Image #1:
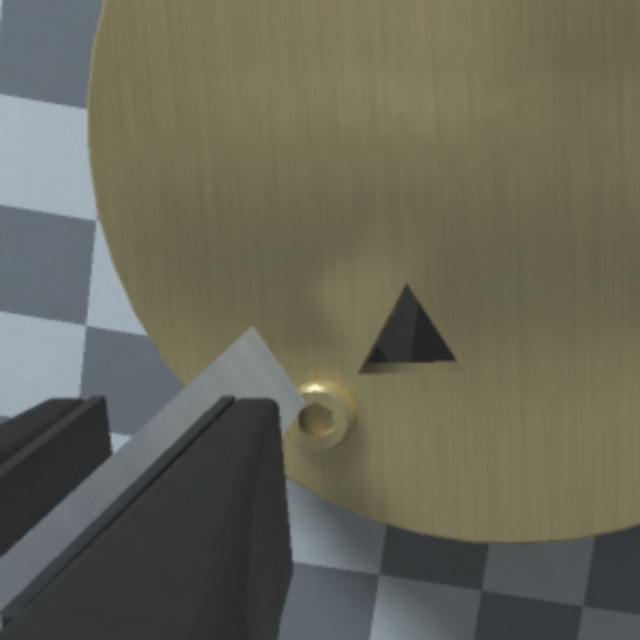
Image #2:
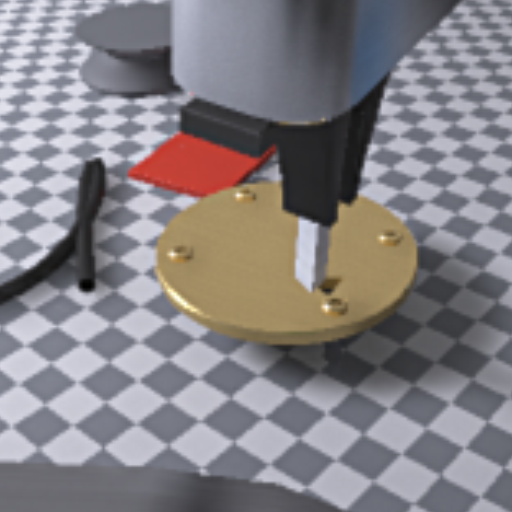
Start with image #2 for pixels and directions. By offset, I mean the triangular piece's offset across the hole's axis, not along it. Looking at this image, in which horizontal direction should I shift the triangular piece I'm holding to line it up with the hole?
To the right.

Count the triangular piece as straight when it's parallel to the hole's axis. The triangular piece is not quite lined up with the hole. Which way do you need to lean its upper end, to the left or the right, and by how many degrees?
To the left, 3°

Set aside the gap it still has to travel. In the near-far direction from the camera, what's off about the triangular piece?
It's too near the camera.

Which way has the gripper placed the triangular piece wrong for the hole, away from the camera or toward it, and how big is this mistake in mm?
Toward the camera, 11.1 mm.

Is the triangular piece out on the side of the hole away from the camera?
No
